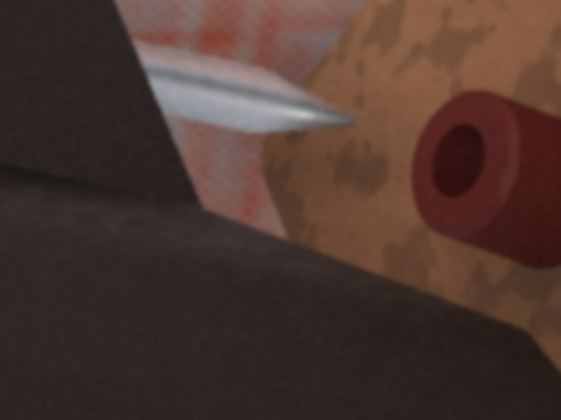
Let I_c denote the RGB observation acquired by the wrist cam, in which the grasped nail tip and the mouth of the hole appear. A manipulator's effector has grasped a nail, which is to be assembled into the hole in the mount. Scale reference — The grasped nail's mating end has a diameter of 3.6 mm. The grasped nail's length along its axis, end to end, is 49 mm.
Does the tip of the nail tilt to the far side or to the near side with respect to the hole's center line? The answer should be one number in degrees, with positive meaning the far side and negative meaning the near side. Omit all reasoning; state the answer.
-18
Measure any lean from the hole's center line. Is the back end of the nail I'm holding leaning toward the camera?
No.
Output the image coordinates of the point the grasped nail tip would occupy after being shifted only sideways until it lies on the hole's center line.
(354, 122)
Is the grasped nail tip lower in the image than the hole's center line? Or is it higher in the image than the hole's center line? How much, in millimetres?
0 mm
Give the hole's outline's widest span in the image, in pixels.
75 px
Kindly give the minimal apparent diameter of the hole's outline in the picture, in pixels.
50 px
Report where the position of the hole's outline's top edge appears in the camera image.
(470, 124)
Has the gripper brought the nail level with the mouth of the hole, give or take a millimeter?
no
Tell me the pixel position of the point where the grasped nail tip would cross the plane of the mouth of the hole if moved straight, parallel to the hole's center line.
(459, 159)
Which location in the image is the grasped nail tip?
(355, 121)
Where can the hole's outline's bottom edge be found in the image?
(446, 196)
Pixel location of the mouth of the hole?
(458, 160)
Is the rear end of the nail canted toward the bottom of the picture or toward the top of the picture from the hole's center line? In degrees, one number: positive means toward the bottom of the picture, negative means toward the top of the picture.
8
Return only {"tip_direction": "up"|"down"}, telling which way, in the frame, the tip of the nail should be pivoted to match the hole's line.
{"tip_direction": "down"}
